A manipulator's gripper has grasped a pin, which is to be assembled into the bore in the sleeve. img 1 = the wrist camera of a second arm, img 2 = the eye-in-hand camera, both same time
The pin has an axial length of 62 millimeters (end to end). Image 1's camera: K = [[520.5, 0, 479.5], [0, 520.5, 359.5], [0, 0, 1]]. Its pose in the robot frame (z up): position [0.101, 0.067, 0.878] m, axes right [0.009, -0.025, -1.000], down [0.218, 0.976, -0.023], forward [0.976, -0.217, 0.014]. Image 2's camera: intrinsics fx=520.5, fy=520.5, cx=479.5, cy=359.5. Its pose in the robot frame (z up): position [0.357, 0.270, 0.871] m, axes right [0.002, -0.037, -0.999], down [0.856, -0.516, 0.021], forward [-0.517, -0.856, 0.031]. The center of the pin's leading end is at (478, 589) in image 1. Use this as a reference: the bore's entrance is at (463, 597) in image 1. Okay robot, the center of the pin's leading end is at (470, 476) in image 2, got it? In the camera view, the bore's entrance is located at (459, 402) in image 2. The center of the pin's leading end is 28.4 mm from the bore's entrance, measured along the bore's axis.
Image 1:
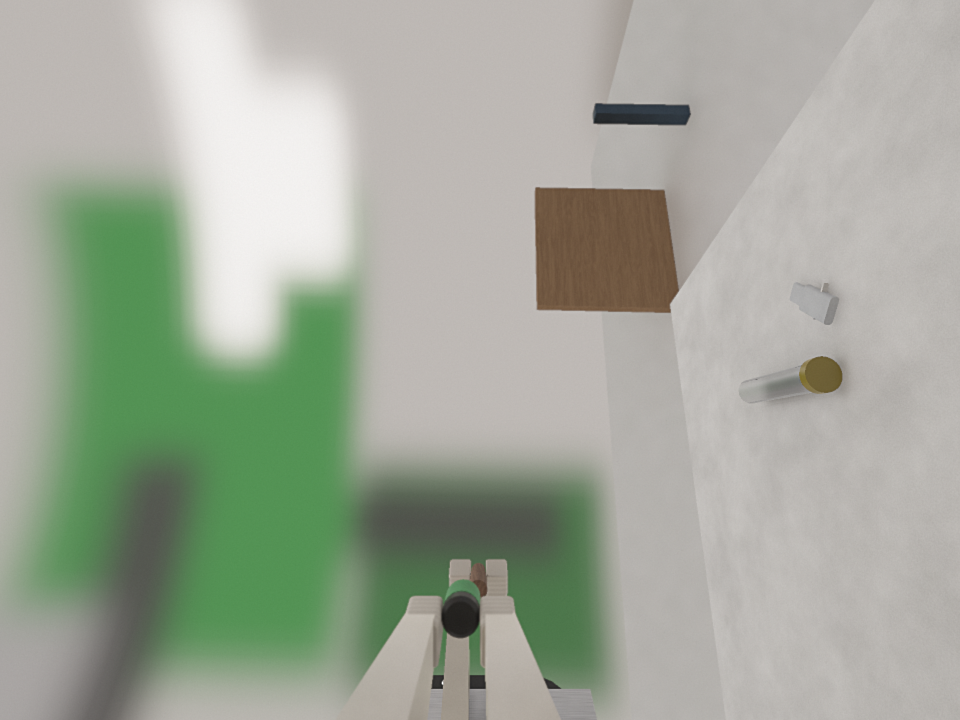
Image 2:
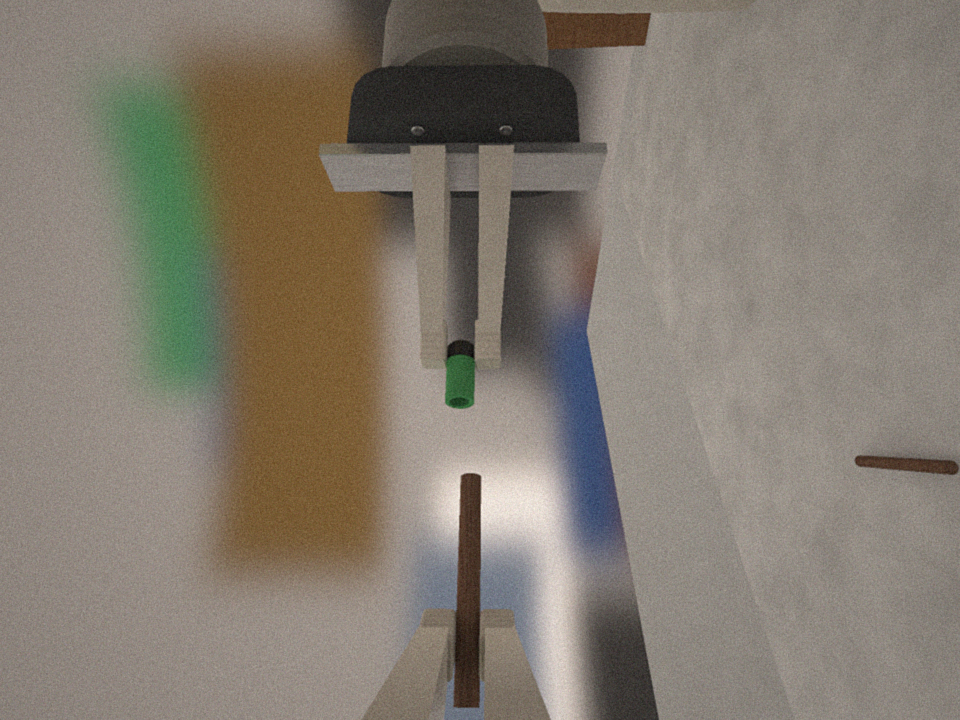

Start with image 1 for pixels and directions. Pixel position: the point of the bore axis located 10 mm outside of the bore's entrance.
(464, 590)

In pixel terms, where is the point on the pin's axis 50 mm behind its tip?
(478, 573)

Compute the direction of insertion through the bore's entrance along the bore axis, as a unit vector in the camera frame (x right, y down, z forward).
[0.00, -0.22, -0.98]

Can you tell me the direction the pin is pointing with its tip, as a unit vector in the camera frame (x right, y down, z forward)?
[0.00, -0.28, -0.96]

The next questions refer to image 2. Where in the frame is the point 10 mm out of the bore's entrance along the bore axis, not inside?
(458, 428)

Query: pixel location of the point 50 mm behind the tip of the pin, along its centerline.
(467, 654)

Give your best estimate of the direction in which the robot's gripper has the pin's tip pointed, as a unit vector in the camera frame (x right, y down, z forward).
[0.01, -0.82, 0.57]

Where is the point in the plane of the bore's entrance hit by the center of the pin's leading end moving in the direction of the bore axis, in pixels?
(472, 397)

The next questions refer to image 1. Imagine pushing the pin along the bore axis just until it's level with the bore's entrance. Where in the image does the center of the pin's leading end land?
(477, 609)

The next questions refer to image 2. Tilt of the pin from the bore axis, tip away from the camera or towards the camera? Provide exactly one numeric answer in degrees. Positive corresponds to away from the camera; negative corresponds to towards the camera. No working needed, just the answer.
3

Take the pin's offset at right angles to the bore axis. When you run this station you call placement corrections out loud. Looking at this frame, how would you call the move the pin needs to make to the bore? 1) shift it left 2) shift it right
1

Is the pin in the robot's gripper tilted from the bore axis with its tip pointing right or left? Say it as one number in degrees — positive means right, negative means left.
0

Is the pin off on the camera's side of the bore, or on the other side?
the camera's side

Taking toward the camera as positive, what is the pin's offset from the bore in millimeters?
3.7 mm
